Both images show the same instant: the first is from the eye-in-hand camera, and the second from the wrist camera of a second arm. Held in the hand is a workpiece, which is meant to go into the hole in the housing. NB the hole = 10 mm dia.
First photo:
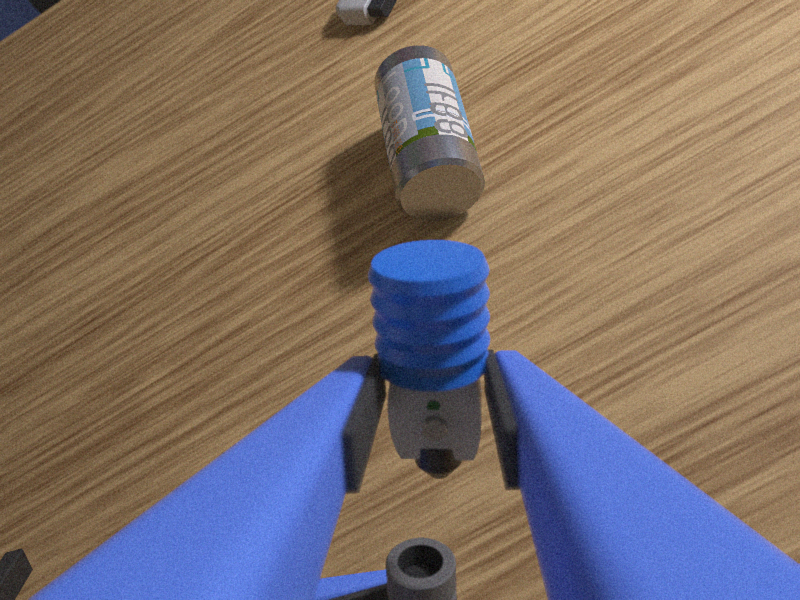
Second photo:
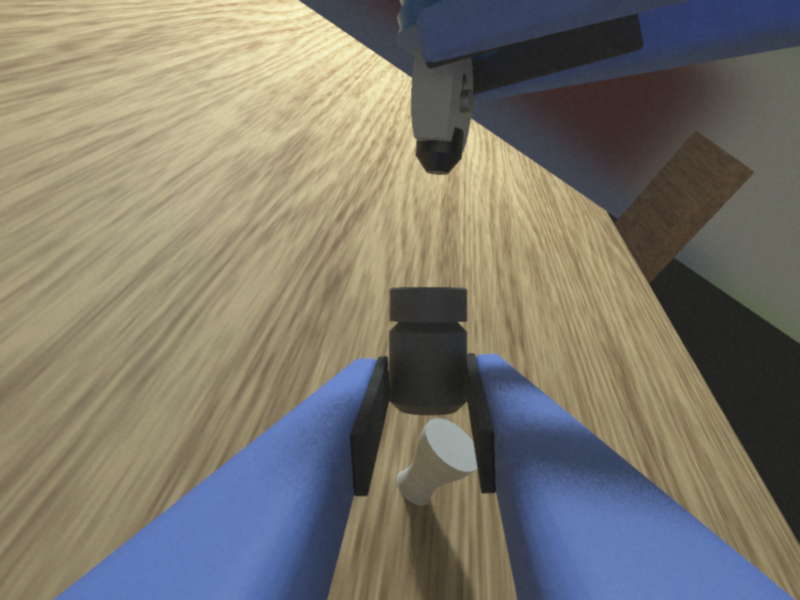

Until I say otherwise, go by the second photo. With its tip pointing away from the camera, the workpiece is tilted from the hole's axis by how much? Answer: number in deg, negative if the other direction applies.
2
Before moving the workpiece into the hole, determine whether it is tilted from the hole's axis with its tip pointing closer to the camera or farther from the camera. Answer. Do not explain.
Farther
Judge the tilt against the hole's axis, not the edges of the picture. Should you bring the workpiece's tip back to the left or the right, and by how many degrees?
The right, 4°
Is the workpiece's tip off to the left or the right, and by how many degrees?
The left, 4°
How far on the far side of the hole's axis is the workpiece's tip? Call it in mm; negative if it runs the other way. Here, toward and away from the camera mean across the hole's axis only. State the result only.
4.5
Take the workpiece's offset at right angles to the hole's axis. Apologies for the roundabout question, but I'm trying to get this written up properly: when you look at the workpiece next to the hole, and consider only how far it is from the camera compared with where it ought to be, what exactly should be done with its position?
Move it closer to the camera
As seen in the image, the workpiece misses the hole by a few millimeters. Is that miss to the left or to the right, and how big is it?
To the right, 1.7 mm
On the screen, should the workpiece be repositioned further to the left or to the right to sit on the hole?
It should be repositioned further to the left.
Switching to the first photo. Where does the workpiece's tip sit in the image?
x=439, y=471
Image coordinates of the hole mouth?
x=420, y=560
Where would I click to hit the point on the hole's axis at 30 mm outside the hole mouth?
x=414, y=441
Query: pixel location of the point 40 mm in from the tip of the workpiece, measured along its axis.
x=429, y=291
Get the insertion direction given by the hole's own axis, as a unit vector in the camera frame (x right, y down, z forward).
[0.05, 0.94, 0.34]
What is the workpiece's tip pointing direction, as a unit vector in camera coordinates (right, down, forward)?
[0.07, 0.91, 0.42]
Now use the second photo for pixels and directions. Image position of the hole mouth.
x=428, y=287
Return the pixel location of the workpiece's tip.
x=437, y=172
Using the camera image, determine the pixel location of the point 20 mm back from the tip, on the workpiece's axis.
x=445, y=73
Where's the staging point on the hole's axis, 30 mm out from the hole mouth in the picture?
x=428, y=134
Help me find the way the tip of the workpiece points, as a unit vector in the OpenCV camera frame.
[-0.08, 1.00, 0.03]
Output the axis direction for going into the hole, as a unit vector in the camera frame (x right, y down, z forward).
[0.00, 1.00, 0.00]
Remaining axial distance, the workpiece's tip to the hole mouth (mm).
23.4 mm
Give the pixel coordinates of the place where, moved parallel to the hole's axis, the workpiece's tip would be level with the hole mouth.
x=436, y=288
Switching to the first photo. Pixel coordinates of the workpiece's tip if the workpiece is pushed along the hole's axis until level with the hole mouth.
x=442, y=563
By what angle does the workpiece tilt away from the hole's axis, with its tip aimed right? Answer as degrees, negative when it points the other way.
1
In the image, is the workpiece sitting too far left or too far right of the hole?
Right
